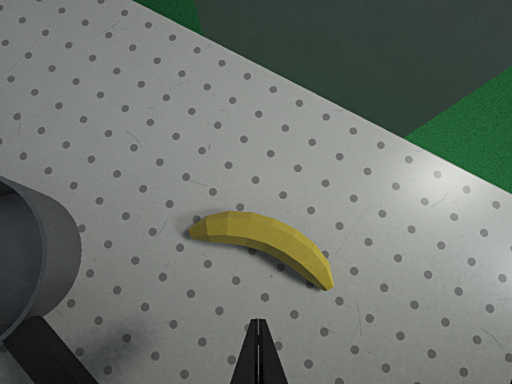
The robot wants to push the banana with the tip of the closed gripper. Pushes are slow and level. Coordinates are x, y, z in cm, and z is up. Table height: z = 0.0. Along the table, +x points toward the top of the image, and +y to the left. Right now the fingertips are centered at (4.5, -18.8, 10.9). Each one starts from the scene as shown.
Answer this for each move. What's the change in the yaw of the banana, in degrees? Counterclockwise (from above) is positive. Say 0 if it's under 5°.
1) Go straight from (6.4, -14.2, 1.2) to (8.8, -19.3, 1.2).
-10
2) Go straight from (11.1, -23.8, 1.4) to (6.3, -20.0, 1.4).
-39
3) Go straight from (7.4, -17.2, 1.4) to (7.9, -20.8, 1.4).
7
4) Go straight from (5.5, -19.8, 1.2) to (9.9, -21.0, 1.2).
29
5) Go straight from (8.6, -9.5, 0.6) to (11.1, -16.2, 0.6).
-16
